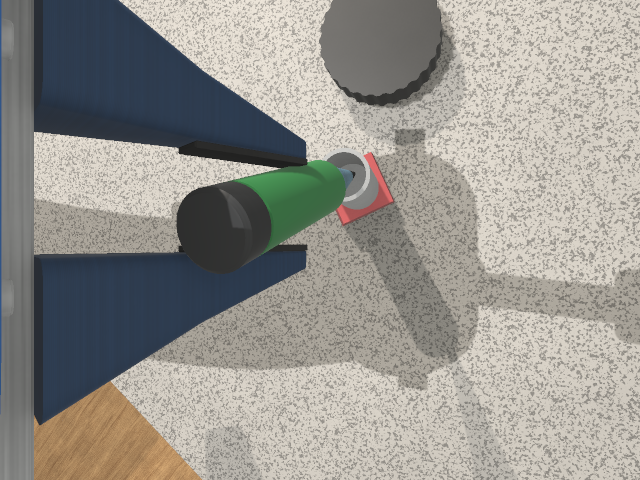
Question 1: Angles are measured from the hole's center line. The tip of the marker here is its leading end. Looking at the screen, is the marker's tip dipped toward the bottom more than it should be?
No
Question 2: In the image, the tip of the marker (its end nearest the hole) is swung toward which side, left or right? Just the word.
right
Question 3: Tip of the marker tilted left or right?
Right
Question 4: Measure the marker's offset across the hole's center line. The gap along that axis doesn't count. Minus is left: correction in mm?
-4 mm
